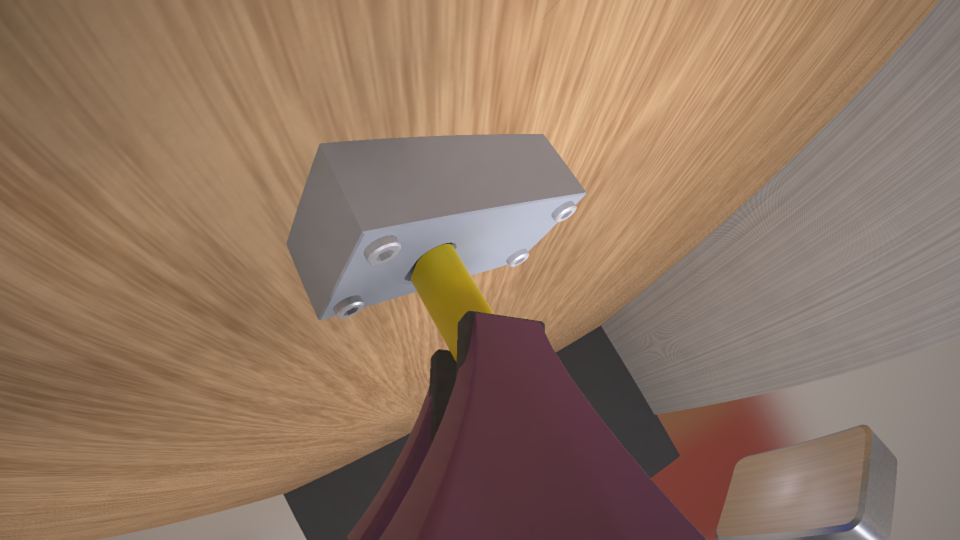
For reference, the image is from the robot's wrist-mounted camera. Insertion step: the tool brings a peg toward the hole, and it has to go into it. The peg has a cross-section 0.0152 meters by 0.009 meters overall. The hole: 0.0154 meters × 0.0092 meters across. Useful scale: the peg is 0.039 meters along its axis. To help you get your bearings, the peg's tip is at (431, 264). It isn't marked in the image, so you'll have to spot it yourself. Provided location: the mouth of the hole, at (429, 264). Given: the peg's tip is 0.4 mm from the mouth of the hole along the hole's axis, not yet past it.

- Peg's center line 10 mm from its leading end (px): (453, 302)
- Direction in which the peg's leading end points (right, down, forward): [-0.49, -0.81, 0.32]
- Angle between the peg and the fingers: 32 degrees
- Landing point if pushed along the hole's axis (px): (430, 262)
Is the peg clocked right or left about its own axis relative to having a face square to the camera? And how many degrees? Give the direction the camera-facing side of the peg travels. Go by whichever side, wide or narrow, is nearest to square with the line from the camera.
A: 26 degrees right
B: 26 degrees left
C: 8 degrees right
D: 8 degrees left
A
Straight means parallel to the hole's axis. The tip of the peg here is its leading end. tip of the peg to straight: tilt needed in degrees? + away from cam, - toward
-2°
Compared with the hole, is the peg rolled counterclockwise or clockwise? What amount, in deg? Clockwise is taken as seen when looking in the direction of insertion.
Counterclockwise, 12 degrees
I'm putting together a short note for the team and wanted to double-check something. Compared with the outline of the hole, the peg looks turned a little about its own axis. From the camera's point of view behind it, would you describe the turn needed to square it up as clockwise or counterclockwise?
Clockwise
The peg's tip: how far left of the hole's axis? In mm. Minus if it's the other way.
0
